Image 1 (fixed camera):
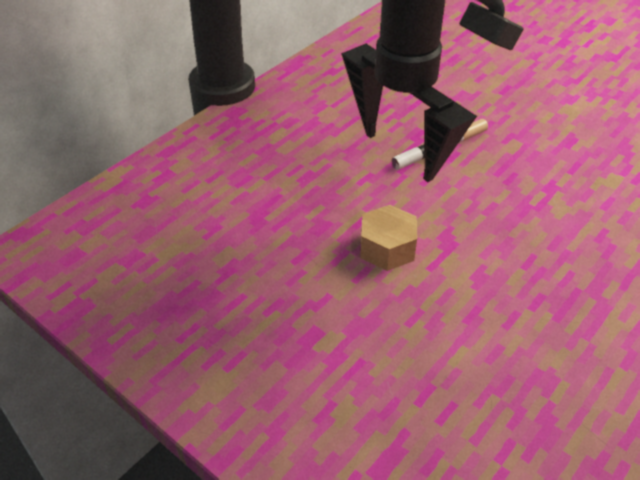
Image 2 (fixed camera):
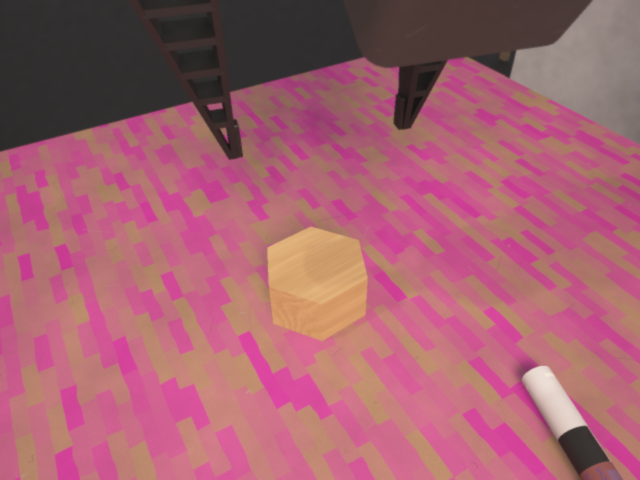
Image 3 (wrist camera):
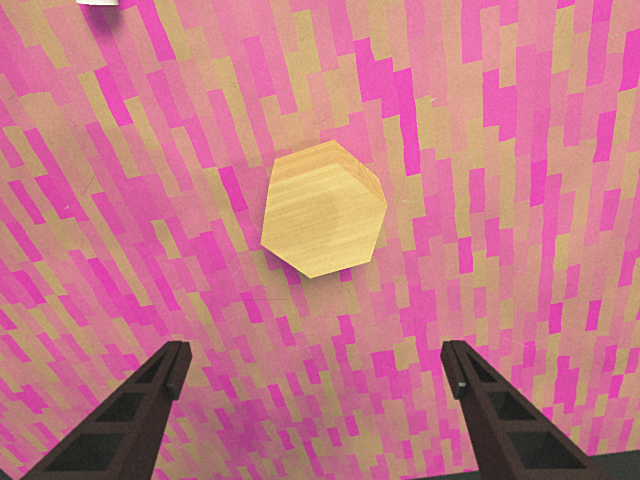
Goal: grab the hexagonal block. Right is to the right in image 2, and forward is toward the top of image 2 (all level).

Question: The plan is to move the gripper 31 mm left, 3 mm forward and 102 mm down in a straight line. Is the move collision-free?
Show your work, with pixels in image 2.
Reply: Path of the gripper's tip: (321, 140) to (272, 282)
Height above the table: 120 mm to 18 mm
After 92 mm, a finger hits the hexagonal block at (337, 249).
Answer: No
